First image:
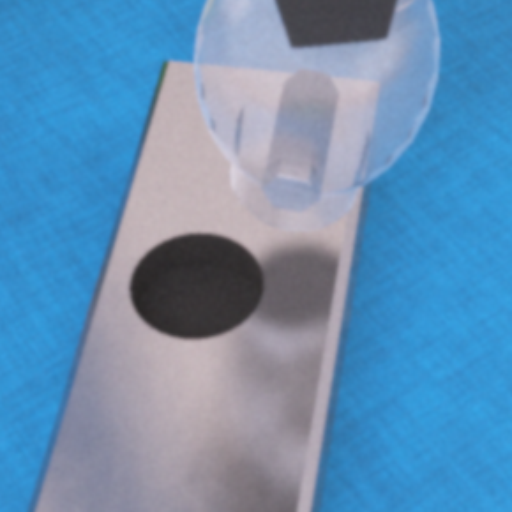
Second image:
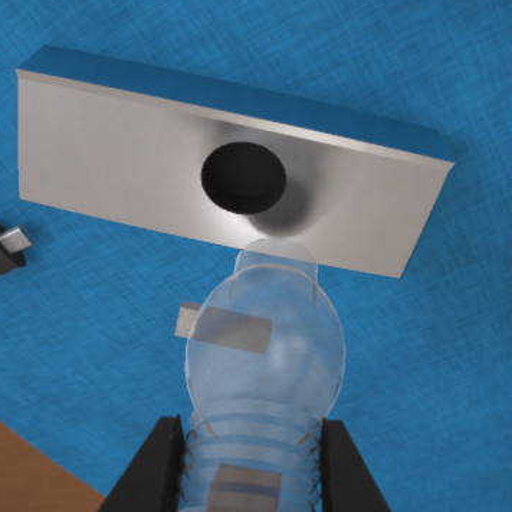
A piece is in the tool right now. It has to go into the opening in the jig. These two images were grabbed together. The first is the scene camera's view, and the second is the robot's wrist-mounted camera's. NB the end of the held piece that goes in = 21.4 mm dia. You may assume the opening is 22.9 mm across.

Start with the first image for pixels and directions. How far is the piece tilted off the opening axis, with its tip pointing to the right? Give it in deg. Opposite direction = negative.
-7.2

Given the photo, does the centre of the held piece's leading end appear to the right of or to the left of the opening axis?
right

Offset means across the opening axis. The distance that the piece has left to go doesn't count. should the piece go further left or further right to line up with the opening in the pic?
further left

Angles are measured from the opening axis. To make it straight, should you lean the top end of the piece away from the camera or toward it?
away

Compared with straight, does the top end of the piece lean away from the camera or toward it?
toward

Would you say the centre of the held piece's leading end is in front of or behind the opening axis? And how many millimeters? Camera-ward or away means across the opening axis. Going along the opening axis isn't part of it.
9.3 mm behind

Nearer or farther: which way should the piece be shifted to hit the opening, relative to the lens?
Nearer
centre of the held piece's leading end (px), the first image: [294, 182]
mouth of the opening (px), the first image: [196, 284]
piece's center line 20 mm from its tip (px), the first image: [309, 100]
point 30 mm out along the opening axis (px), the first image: [182, 164]
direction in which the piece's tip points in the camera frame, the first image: [-0.13, 0.55, 0.82]
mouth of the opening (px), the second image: [243, 179]
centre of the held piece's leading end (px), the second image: [276, 265]
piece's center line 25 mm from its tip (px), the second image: [267, 343]
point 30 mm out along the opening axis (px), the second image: [232, 251]
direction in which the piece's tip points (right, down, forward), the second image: [0.11, -0.60, 0.80]
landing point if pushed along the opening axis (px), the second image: [278, 232]
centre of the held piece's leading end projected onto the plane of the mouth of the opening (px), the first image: [295, 235]

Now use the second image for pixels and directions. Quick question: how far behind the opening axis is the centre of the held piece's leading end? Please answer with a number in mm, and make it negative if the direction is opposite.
16.6

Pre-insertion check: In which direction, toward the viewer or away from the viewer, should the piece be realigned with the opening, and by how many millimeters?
Toward the viewer, 16.6 mm

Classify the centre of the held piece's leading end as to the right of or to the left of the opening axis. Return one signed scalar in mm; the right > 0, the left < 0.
10.7

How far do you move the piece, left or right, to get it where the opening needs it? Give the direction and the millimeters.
10.7 mm left
